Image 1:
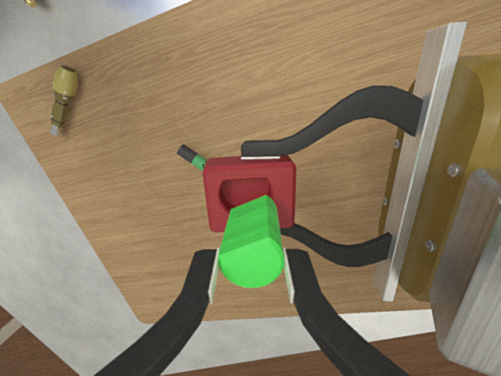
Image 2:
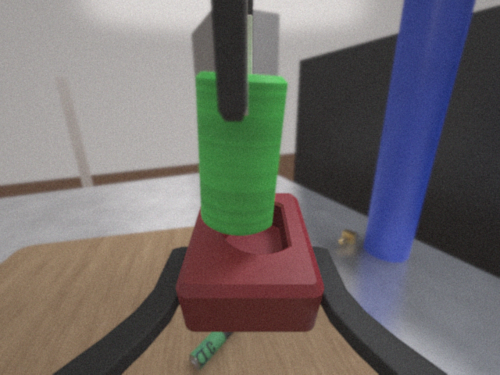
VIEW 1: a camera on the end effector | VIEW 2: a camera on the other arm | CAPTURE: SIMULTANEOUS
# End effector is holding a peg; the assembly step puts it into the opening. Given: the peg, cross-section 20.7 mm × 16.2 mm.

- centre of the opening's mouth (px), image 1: [245, 195]
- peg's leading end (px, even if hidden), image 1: [253, 212]
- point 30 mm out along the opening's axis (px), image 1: [248, 232]
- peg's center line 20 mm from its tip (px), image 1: [252, 236]
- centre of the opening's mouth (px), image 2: [260, 222]
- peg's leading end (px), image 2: [238, 215]
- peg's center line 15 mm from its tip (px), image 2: [240, 165]
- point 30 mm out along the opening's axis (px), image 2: [263, 124]
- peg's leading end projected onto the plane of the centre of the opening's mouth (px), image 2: [239, 229]
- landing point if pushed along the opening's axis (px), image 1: [253, 206]
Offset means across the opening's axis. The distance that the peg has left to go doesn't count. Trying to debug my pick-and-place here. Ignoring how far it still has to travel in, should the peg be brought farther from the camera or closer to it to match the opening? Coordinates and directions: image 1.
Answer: Closer
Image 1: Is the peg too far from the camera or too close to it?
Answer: Too far from the camera, by 6.4 mm.
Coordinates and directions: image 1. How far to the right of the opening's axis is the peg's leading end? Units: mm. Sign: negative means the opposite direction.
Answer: 2.8
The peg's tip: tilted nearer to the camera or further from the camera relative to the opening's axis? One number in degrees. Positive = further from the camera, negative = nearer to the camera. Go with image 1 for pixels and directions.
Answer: 3.4
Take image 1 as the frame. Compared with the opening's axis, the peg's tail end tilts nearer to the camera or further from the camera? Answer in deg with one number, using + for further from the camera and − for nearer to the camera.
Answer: -3.4
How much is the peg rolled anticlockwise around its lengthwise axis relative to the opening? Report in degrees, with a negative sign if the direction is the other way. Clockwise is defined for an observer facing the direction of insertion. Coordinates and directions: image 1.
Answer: 22.2
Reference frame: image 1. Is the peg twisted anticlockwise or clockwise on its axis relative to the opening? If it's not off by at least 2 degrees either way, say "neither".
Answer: anticlockwise
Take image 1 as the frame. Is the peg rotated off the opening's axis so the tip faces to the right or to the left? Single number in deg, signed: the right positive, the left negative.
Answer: 5.1
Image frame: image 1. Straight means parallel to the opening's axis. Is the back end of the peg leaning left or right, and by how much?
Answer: Left, 5.1°
